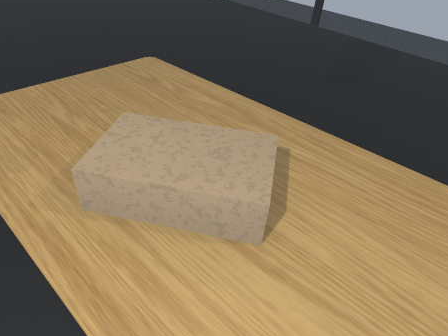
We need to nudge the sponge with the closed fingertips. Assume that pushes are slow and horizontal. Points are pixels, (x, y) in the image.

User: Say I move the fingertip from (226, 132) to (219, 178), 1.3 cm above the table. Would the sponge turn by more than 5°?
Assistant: Yes
